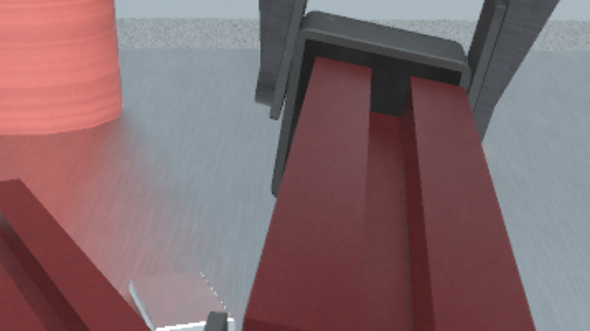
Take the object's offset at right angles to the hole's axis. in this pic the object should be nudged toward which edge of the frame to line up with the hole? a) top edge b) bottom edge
a
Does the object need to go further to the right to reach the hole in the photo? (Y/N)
N
